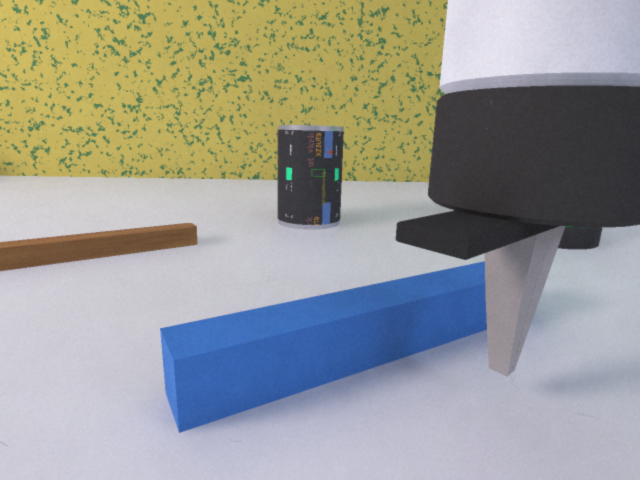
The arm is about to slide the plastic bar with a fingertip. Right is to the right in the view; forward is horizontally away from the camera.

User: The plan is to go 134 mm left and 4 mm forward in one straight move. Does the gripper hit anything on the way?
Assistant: Yes
